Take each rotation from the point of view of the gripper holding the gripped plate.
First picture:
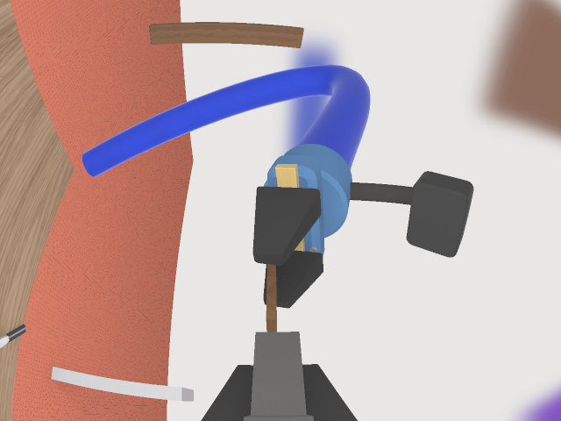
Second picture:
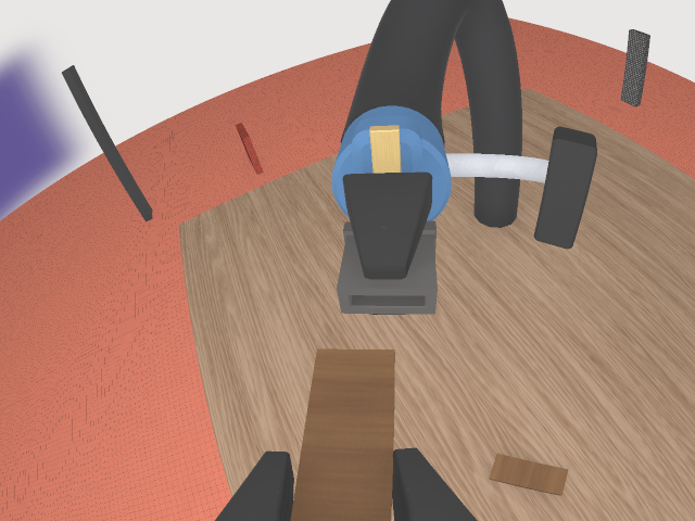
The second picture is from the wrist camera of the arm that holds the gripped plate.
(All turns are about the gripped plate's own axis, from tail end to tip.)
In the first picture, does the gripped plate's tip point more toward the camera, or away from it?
Toward

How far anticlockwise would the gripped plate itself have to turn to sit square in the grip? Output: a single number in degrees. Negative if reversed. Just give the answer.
-6
